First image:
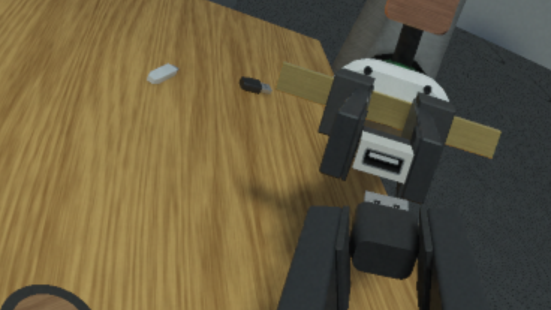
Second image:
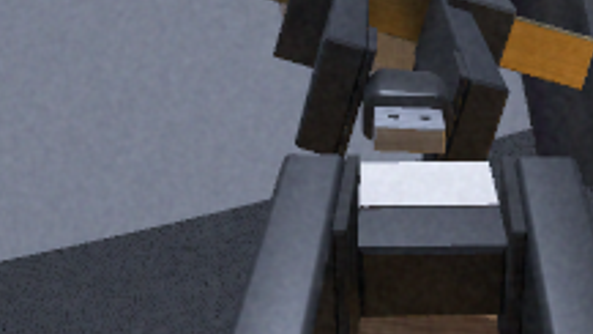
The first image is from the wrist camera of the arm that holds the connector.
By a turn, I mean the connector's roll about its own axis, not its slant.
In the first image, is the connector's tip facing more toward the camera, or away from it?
Away
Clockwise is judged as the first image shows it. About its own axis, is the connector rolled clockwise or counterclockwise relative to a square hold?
Clockwise
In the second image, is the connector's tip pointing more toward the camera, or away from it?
Toward
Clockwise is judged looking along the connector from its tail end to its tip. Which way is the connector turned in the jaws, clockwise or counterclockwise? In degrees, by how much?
Clockwise, 14°
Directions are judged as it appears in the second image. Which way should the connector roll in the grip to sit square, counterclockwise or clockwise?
Clockwise
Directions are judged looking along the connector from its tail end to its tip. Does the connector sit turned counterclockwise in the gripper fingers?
No
